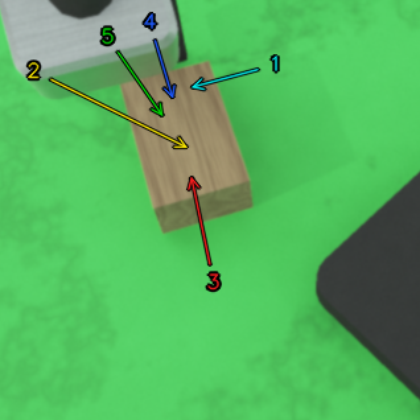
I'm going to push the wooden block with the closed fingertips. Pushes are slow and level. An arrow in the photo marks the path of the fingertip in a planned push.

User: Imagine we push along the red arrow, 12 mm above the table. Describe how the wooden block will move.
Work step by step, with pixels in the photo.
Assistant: The push goes from (209, 264) to (191, 178).
In the photo, it goes mostly up.
The center of mass is at (186, 145).
The push's line passes through the center of mass.
Pushing up, through the center of mass, slides it with almost no turn.
Answer: It slides along with almost no turn.
